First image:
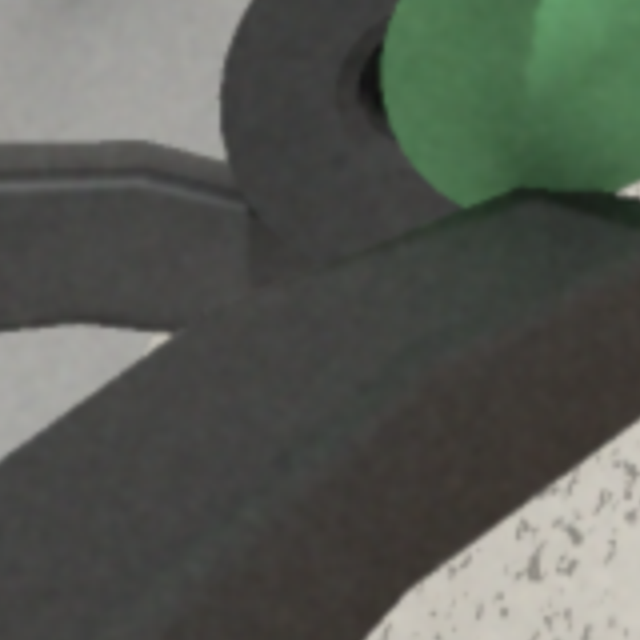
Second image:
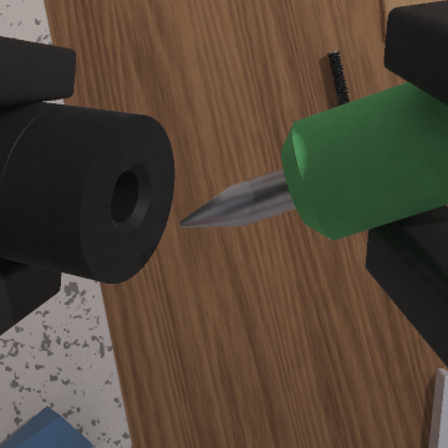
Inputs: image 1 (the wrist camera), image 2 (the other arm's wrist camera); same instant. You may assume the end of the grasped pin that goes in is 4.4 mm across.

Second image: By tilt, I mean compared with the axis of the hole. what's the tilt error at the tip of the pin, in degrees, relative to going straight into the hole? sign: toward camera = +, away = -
+5°
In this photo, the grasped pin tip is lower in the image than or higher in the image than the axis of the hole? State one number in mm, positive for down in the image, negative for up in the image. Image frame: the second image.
2
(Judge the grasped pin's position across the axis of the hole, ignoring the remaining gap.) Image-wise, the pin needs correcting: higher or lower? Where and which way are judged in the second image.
Higher
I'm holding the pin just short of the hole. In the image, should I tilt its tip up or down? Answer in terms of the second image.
Up
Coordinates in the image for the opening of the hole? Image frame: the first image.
(419, 87)
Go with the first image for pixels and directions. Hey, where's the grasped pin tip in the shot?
(402, 144)
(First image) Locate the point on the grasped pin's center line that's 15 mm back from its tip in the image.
(528, 70)
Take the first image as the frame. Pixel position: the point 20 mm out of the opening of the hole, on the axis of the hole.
(416, 149)
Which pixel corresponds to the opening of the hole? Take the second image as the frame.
(131, 197)
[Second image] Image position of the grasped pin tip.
(180, 224)
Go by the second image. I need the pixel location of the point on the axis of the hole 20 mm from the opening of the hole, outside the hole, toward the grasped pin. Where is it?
(302, 229)
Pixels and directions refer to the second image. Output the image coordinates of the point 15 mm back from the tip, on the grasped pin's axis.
(313, 180)
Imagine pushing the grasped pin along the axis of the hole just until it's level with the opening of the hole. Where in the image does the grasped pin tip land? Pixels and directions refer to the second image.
(130, 214)
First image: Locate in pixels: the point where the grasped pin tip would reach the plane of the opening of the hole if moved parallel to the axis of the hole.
(404, 125)
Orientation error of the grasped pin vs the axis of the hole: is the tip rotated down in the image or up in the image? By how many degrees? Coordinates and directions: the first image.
Down, 18°
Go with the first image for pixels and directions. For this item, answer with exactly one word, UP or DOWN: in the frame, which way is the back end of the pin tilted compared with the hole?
UP
